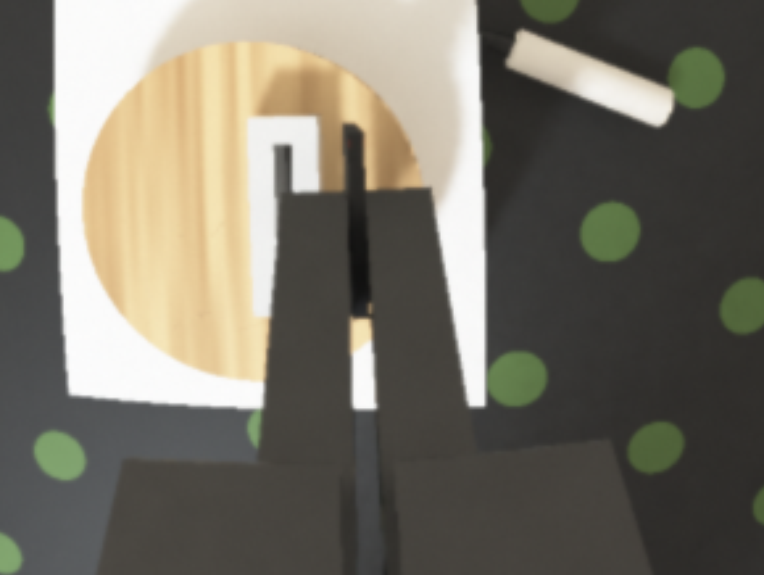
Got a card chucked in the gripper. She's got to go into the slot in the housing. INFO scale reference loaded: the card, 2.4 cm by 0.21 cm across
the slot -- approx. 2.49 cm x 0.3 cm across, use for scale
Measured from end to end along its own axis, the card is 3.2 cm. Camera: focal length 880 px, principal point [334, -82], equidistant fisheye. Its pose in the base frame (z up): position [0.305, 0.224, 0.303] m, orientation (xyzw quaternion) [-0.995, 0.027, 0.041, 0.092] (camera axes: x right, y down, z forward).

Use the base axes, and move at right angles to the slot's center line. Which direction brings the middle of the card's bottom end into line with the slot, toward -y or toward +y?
-y
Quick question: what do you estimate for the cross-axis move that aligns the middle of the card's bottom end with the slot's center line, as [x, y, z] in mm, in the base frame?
[-10.9, -3.4, 0.0]
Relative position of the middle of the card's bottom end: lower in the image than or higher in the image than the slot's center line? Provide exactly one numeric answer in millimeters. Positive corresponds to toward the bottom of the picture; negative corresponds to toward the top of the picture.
-3.9
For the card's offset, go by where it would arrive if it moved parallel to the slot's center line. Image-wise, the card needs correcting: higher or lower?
Lower
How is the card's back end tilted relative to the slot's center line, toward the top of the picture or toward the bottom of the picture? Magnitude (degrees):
0.9 deg up
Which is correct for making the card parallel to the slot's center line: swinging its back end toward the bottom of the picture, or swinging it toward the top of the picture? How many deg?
0.9 deg down
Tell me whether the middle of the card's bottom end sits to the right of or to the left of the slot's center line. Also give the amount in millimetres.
10.7 mm right
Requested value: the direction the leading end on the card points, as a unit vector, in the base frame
[-0.10, -0.01, -0.99]
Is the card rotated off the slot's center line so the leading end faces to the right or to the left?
left
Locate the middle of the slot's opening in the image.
[284, 219]
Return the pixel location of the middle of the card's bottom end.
[350, 197]
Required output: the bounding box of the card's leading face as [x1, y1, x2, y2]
[342, 122, 359, 270]
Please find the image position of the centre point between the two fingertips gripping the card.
[357, 222]
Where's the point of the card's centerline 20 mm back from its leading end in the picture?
[355, 214]
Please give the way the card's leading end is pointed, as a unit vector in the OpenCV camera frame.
[-0.01, 0.20, 0.98]
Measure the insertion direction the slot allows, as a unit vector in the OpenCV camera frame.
[0.09, 0.18, 0.98]
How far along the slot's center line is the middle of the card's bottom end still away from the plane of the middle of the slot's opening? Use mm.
Hard to tell when looking along the axis: roughly 0 to 12 mm. A look from the side would settle it.
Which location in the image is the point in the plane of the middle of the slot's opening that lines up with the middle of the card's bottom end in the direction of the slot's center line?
[351, 196]
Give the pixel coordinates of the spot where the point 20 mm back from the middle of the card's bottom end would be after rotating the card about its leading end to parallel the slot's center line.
[340, 216]
